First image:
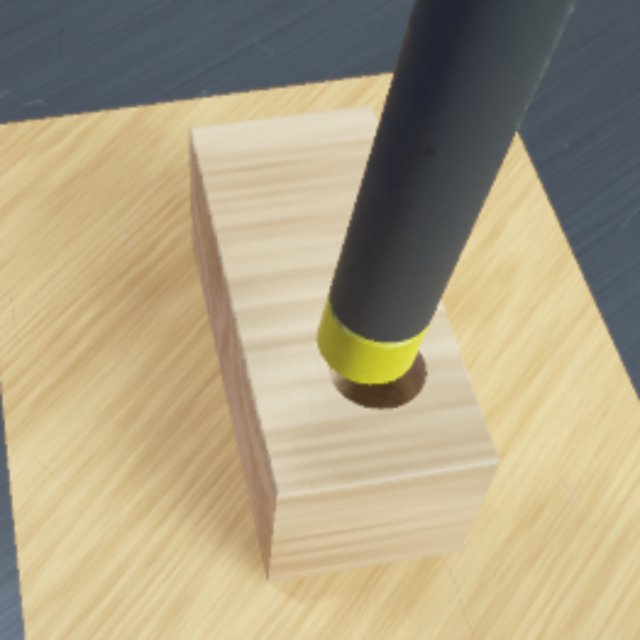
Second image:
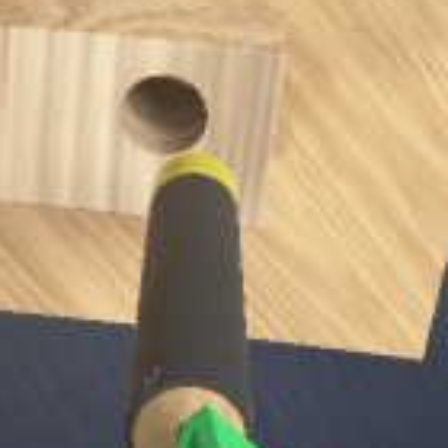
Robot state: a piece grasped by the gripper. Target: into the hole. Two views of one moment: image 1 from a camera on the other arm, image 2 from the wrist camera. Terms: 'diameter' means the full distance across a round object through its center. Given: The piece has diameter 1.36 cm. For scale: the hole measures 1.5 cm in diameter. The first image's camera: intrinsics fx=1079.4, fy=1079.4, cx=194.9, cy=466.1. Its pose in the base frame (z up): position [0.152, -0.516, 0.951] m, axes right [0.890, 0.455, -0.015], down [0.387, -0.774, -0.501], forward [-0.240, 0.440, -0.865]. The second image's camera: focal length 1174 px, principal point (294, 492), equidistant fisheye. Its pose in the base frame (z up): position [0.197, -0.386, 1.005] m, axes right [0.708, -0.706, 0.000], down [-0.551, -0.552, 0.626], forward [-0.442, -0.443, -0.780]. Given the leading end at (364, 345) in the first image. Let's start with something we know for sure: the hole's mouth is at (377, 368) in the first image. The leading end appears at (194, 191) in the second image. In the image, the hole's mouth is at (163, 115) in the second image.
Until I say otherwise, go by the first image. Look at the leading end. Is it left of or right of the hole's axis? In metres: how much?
0.002 m left
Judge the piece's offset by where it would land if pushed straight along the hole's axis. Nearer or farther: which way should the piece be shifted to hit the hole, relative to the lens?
Farther
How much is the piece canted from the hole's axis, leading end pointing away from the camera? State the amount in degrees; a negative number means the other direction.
+1
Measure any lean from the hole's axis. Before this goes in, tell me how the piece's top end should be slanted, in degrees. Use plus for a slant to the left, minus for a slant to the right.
+5°
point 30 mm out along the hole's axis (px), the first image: (408, 233)
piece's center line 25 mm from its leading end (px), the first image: (410, 223)
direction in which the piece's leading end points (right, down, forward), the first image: [-0.07, 0.46, 0.88]
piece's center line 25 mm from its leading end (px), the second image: (192, 251)
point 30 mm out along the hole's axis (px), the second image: (143, 186)
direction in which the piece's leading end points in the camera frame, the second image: [-0.07, -0.57, 0.82]
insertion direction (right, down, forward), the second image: [0.00, -0.63, 0.78]
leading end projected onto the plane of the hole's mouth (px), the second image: (201, 151)
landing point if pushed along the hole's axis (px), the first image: (351, 413)
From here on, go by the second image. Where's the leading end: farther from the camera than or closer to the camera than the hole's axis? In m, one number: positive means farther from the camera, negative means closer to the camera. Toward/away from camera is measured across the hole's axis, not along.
+0.005
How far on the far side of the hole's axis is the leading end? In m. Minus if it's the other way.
+0.005
